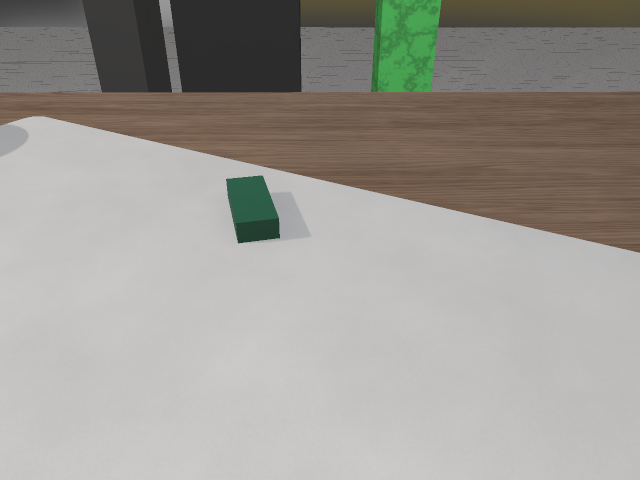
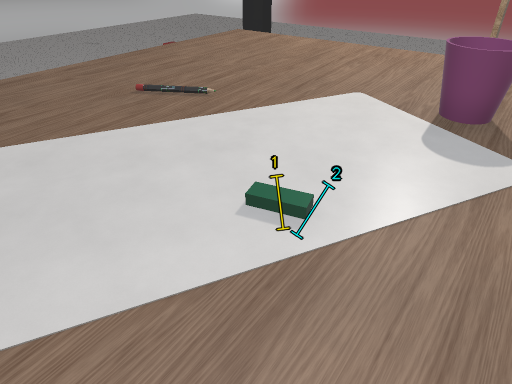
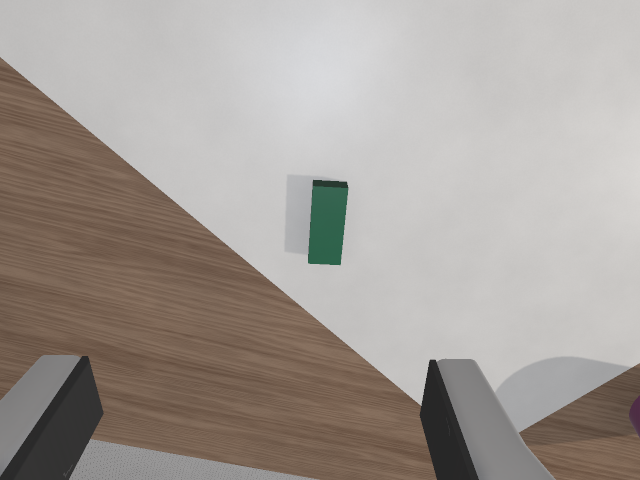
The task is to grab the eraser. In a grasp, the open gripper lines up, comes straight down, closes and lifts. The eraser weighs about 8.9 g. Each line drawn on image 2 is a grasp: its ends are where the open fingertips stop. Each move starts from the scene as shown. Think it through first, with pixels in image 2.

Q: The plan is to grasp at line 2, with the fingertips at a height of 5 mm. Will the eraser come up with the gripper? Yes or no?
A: Open fingertips: (296, 234) and (328, 185)
Way in: clear.
The fingers overlap it by 6 mm from their tips.
Width at the pads: 19 mm
Once gripped, the pads press on it head-on.
Weight: about 8.9 g
Center of mass: (279, 199), 23 mm horizontally from the middle of where it's gripped
The pads can hold that.
Answer: Yes

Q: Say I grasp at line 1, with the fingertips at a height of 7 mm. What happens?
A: Open fingertips: (276, 176) and (283, 228)
Way in: clear.
The fingers overlap it by 4 mm from their tips.
Width at the pads: 28 mm
Once gripped, the pads press on it head-on.
Weight: about 8.9 g
Center of mass: (279, 199), 0 mm horizontally from the middle of where it's gripped
The pads can hold that.
Answer: It's held firmly, and lifts cleanly.
